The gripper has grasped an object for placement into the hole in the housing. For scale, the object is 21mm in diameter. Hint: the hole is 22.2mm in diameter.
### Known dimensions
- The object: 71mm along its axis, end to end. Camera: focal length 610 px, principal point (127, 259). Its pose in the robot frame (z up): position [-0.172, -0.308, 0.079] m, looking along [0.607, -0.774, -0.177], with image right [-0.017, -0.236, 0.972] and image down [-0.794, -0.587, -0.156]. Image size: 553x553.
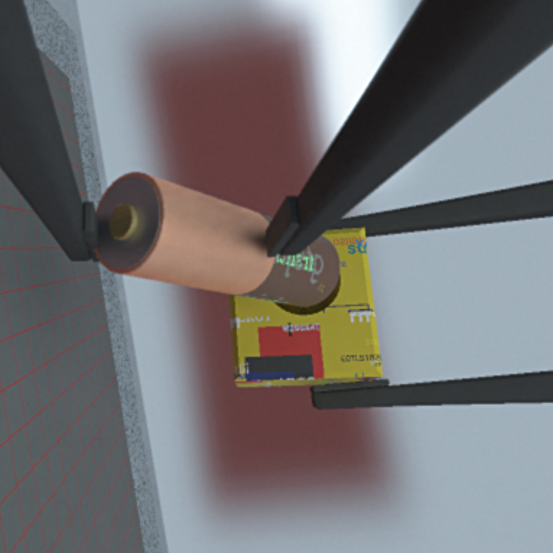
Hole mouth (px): (302, 279)
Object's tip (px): (305, 269)
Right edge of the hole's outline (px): (340, 277)
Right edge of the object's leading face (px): (340, 263)
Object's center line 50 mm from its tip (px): (189, 239)
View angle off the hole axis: 13°
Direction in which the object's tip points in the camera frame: [0.72, 0.15, 0.68]

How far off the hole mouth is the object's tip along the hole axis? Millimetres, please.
Hard to tell when looking along the axis: roughly 5 to 25 mm. A side view would help.
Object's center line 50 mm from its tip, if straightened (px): (323, 212)
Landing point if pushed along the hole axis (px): (301, 280)

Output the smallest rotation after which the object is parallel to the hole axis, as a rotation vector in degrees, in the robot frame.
[32, 13, 2]

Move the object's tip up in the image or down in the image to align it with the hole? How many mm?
0 mm

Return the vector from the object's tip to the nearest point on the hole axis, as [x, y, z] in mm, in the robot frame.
[0.4, 0.2, 0.2]

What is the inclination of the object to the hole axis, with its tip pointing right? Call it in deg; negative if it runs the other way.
34

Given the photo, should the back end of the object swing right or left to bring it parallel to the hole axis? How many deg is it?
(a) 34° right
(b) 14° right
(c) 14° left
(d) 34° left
a

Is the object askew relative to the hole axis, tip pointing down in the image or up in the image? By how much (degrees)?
Up, 2°

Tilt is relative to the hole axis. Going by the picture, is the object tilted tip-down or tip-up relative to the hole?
tip-up
